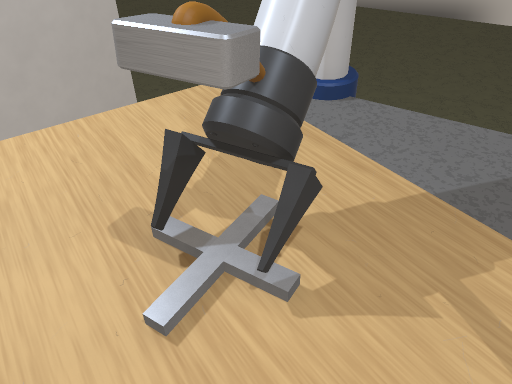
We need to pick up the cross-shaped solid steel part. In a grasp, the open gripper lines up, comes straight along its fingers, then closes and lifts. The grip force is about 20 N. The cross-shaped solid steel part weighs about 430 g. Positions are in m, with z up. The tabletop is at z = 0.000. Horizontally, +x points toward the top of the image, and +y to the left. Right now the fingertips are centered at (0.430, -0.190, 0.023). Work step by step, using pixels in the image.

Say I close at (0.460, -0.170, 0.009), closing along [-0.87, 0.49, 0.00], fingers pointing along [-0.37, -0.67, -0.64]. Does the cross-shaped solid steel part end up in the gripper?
Open fingertips: (151, 272) and (217, 205)
Their height above the table: 0.009 m
Way in: clear.
The fingers overlap it by 0.011 m from their tips.
Width at the pads: 0.019 m
Once gripped, the pads press on it head-on.
Weight: about 430 g
Center of mass: (221, 254)
The pads can hold that.
Answer: Yes.
